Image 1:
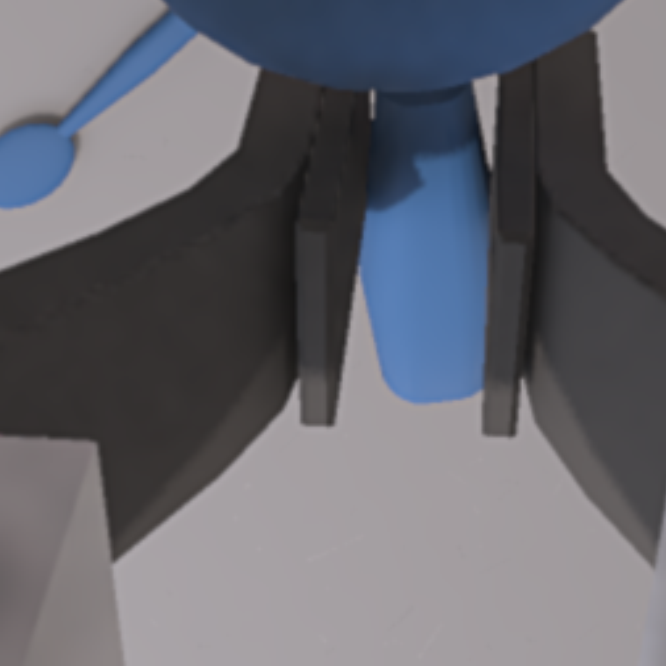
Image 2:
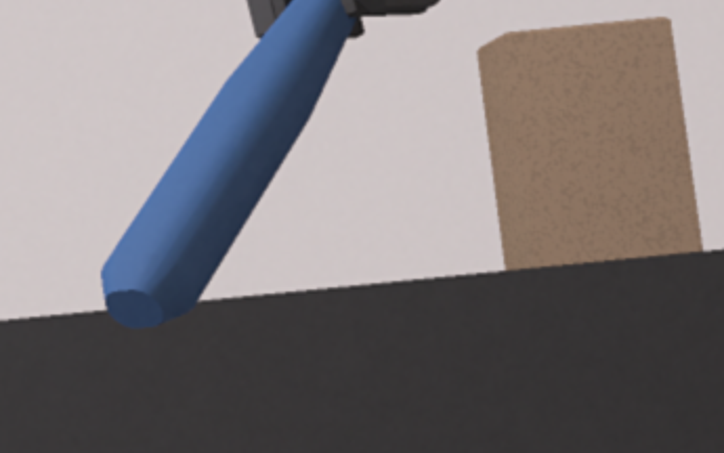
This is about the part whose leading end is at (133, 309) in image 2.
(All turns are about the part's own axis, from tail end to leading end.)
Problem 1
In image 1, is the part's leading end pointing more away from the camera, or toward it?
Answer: Away

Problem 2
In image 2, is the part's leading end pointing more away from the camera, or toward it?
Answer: Toward

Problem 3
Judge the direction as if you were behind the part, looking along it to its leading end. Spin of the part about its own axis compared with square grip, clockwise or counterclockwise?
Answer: Counterclockwise

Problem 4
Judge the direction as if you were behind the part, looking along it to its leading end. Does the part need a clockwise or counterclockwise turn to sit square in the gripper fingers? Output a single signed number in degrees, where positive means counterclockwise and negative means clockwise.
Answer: -10

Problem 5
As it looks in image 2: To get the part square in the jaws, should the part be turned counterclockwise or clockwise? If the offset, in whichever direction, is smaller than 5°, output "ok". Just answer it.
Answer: Counterclockwise
